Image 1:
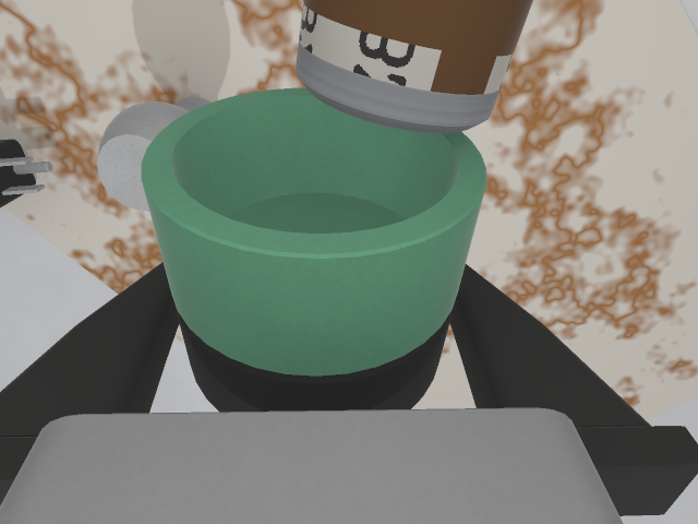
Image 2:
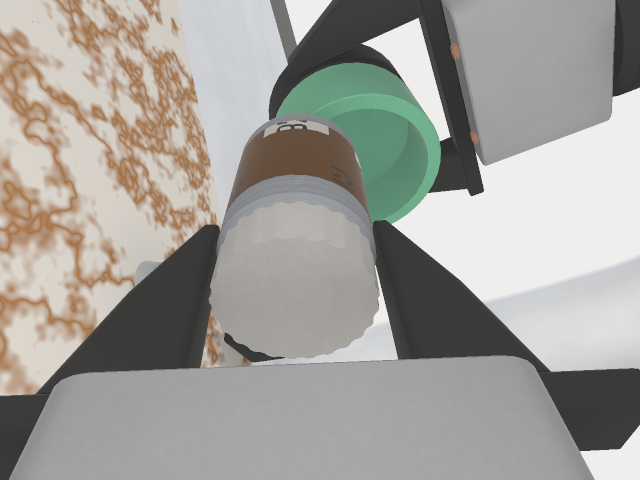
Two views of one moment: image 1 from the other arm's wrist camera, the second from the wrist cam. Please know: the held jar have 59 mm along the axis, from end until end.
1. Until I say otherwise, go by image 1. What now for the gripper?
Tilt the held jar's tail end 8° left and 5° towards the camera, pivoting on its leading end. Shift the held jar 12 mm left and 17 mm towards the camera. Then guide it straight in.
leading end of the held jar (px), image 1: [391, 97]
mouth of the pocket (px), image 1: [318, 149]
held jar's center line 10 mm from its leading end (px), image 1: [405, 40]
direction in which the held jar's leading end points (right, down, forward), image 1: [-0.19, 0.80, 0.57]
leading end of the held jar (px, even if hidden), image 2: [300, 167]
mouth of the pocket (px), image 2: [360, 173]
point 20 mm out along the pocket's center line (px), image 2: [374, 211]
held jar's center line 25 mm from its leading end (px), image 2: [298, 212]
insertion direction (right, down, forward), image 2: [-0.14, -0.67, 0.73]
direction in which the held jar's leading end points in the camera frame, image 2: [-0.02, -0.60, 0.80]
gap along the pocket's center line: 3 mm
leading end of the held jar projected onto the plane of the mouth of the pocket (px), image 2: [299, 162]
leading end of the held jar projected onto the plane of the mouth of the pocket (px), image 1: [390, 112]

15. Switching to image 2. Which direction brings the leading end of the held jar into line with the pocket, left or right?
right

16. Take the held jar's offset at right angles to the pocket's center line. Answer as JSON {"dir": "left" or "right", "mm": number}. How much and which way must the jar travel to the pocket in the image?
{"dir": "right", "mm": 18}

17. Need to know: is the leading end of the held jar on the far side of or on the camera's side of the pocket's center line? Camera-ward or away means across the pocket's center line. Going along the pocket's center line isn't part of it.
camera's side

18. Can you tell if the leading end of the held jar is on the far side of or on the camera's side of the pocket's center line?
camera's side
